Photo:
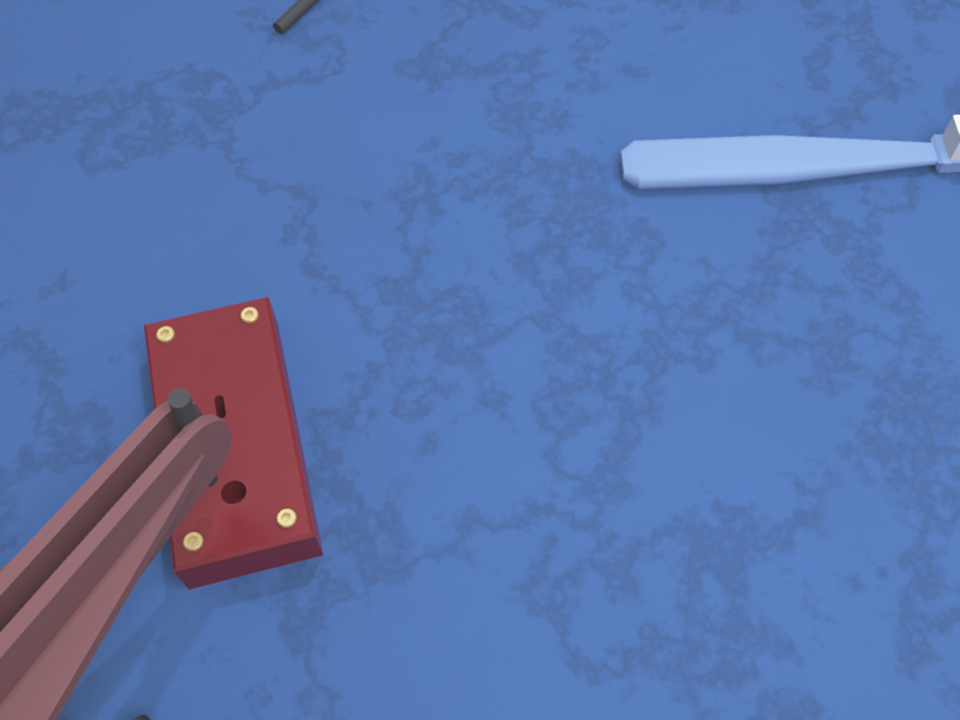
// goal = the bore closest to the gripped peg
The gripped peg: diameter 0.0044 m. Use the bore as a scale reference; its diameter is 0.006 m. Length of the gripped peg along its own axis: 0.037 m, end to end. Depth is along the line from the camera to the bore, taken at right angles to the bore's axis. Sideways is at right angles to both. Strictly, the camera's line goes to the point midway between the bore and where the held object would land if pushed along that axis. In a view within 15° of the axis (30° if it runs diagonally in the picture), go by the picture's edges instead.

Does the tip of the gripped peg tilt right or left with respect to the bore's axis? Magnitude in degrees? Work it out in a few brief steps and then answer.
Tip at (208, 478)
30 mm back along its center line: (184, 414)
If it were straight, that would be at (171, 417)
The difference has a component of 13.6 px right
At about 5.19 px/mm, that's 13.6 / 5.19 = 2.6 mm
Its rear end leans asin(2.6 / 30) = 5° that way, so its tip points left
=> 5° left

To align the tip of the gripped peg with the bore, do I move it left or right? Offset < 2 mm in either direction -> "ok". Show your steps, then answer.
Tip at (208, 478), bore at (233, 492)
Gap along the axis ≈ 12.3 mm
Pushed straight in, it lands at (220, 499)
Its miss has a component of 14.5 px left
Scale that way ≈ 4.41 px/mm
Offset = 14.5 / 4.41 = 3.3 mm
=> right

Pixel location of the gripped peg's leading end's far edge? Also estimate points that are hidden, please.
(203, 470)

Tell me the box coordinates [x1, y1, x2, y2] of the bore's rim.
[220, 480, 246, 504]
